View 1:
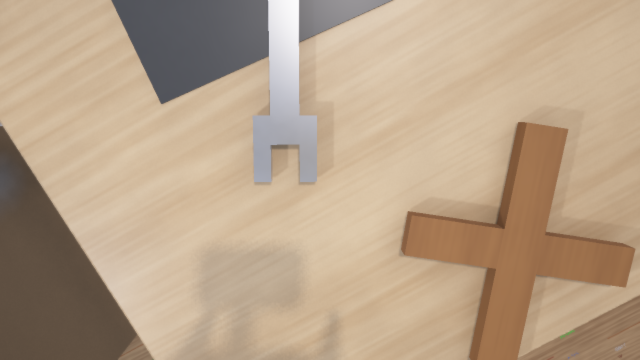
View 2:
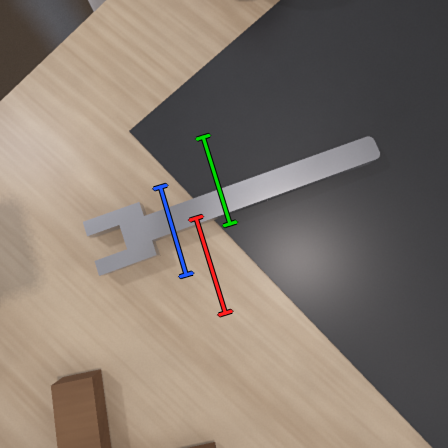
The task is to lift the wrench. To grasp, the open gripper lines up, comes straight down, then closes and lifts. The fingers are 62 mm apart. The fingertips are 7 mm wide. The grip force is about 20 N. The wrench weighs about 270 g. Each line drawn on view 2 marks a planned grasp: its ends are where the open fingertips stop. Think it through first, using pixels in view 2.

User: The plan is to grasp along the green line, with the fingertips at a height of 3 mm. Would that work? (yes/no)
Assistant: Open fingertips: (203, 137) and (229, 223)
Way in: clear.
The fingers overlap it by 7 mm from their tips.
Width at the pads: 15 mm
Once gripped, the pads press on it head-on.
Weight: about 270 g
Center of mass: (224, 202), 1 mm horizontally from the middle of where it's gripped
The pads can hold that.
Answer: yes
